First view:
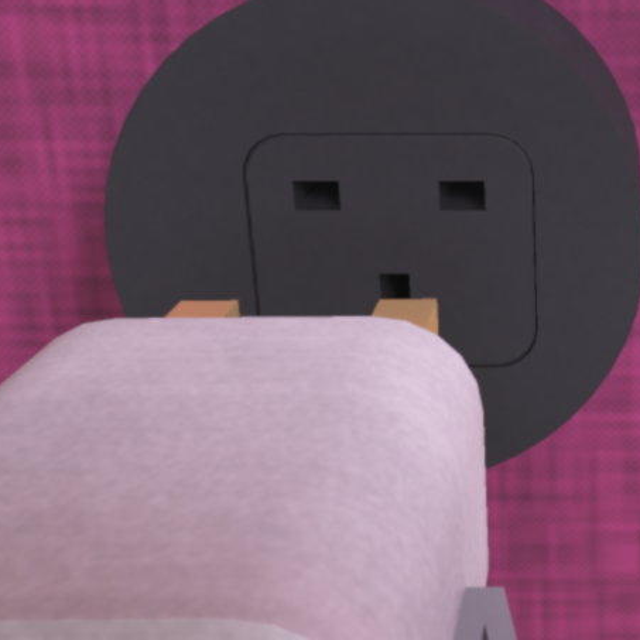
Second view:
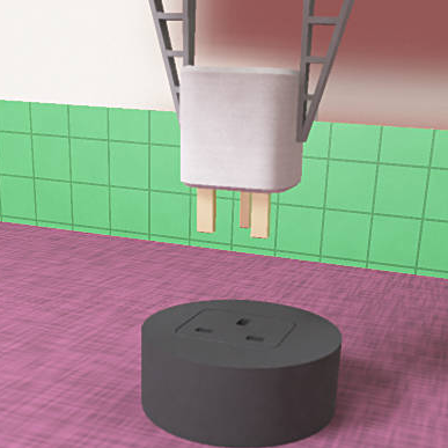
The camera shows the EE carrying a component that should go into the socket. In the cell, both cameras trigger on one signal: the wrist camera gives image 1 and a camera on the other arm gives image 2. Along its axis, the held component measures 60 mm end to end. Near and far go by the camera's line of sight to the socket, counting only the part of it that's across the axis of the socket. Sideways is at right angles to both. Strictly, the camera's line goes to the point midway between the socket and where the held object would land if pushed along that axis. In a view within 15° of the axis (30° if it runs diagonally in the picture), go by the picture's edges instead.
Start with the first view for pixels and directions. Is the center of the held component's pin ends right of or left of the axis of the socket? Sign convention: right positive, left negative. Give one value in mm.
0

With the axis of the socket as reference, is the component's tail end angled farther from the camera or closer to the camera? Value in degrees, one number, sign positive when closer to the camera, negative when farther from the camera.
2

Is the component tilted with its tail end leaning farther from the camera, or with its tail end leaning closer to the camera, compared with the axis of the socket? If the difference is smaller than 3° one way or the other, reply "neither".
neither
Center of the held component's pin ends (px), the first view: x=317, y=391
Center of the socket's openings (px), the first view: x=393, y=254
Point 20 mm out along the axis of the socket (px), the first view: x=360, y=311
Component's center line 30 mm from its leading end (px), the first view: x=222, y=564
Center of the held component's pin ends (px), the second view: x=241, y=230
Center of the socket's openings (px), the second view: x=237, y=327
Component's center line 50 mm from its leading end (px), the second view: x=244, y=98
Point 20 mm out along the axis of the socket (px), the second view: x=239, y=281
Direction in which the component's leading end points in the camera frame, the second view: [-0.03, 0.94, 0.33]
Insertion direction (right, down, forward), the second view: [-0.06, 0.95, 0.32]
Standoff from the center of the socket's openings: 41 mm
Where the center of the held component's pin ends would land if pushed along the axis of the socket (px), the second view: x=236, y=327
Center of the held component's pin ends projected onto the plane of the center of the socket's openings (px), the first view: x=394, y=254

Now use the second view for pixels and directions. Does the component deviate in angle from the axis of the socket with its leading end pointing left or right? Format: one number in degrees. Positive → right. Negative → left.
1

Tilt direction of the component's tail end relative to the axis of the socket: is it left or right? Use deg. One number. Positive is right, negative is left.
-1
